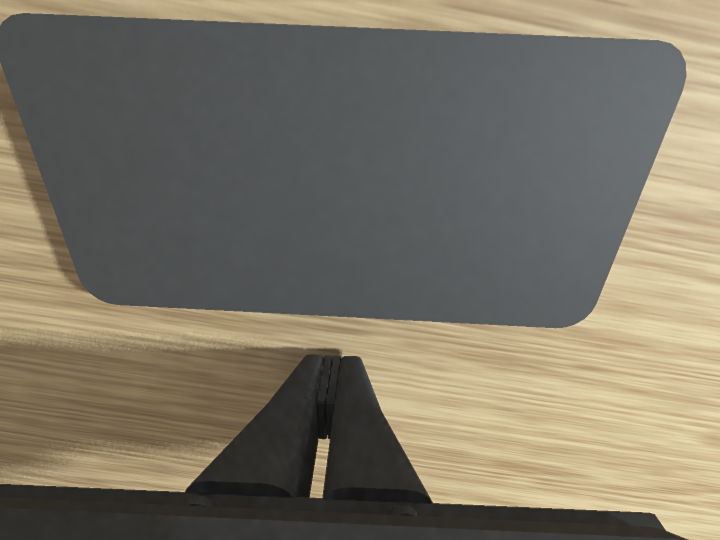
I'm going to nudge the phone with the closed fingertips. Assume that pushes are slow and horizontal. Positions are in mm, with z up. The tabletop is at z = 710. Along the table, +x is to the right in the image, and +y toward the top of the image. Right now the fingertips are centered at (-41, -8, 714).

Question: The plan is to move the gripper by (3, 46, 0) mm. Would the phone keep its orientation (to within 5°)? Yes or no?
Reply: Yes
